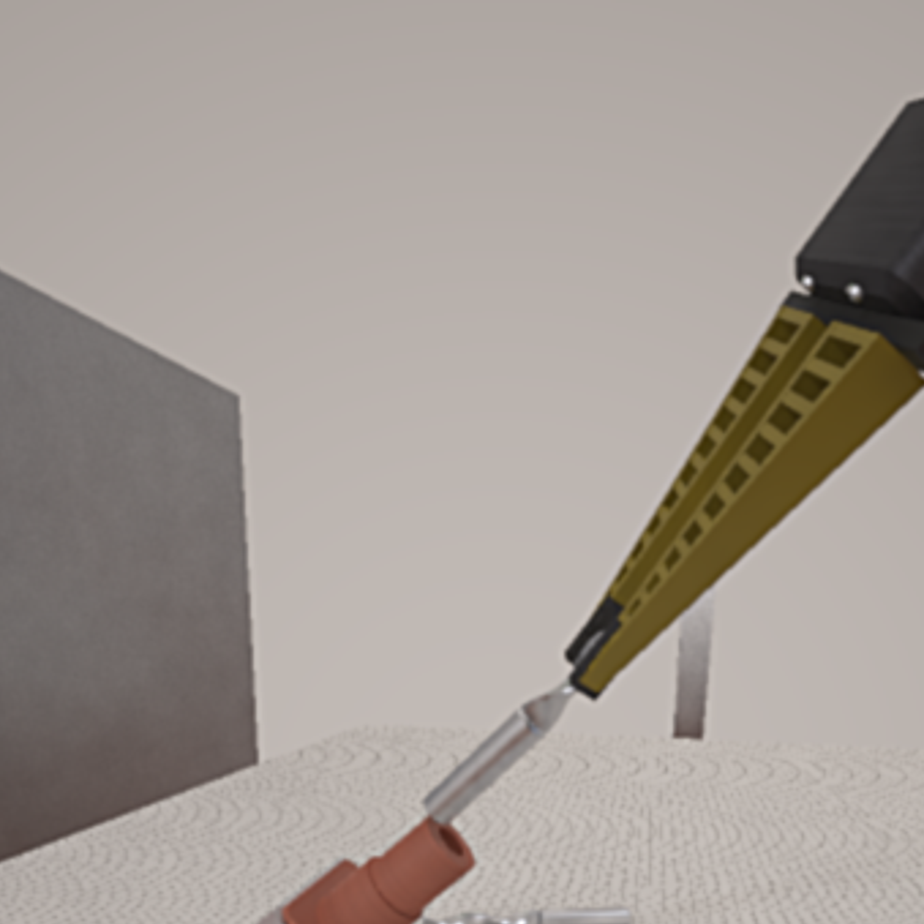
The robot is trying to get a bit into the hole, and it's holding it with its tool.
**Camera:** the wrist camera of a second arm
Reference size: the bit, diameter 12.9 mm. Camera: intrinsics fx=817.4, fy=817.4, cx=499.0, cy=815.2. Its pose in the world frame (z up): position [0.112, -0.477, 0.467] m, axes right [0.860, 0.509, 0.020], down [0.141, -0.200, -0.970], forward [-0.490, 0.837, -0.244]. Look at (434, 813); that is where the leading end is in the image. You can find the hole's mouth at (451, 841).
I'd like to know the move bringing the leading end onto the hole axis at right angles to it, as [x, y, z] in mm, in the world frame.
[5.7, 7.6, -8.7]

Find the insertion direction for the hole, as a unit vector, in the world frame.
[-0.69, -0.25, -0.68]

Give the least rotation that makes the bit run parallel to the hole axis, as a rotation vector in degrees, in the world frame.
[-3, 1, 3]

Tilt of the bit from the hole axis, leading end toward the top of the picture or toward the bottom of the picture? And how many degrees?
Down, 2°

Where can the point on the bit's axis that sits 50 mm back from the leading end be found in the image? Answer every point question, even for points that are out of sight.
(534, 719)

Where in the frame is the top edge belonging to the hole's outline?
(439, 827)

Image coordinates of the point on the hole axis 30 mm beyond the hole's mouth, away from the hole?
(512, 790)

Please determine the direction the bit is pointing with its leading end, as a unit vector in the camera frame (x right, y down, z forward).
[-0.70, 0.62, 0.36]

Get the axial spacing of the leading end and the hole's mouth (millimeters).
4.1 mm

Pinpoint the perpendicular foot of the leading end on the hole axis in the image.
(459, 834)

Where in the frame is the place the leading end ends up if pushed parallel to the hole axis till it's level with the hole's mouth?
(426, 820)
